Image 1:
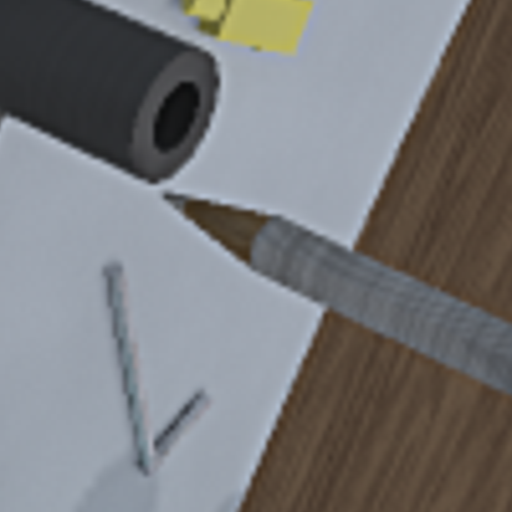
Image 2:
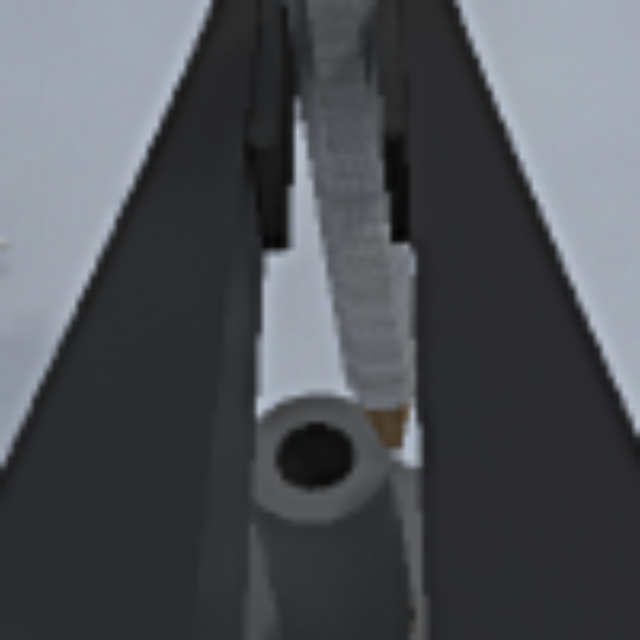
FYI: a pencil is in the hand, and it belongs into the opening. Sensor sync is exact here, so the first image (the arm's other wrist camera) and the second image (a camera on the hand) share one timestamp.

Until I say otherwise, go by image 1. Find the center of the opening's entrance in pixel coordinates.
(176, 116)
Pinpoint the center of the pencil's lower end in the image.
(162, 194)
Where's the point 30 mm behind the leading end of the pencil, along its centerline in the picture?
(395, 305)
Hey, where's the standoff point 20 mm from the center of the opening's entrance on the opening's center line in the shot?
(329, 186)
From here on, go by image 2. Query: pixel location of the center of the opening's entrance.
(315, 456)
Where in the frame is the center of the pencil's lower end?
(395, 458)
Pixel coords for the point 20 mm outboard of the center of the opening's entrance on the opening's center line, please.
(293, 345)
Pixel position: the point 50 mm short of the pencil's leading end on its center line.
(350, 137)
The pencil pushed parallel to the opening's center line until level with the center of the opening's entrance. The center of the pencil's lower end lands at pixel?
(396, 465)
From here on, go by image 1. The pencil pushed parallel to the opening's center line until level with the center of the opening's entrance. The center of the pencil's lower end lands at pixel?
(152, 189)
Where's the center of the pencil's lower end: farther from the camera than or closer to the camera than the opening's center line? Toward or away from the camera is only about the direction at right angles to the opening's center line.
Farther
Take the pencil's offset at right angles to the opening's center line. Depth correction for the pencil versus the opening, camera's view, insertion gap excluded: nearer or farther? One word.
nearer
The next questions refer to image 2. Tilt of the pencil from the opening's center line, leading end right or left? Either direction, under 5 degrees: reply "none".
none
